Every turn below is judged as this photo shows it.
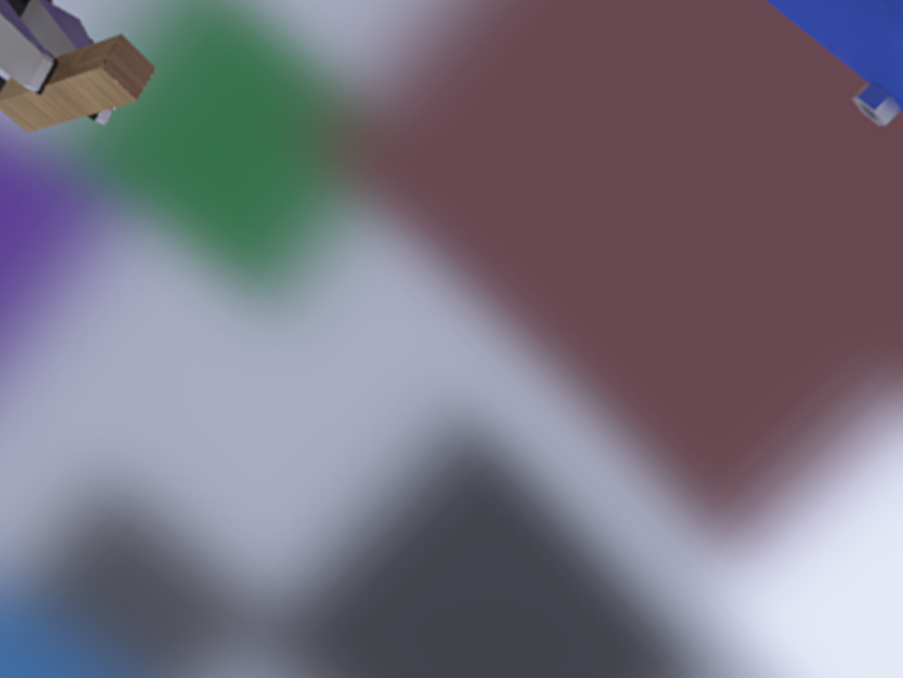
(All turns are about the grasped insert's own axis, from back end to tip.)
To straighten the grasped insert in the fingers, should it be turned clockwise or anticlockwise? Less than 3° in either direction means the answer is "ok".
anticlockwise
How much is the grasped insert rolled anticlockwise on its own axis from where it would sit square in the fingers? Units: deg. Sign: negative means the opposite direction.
-18
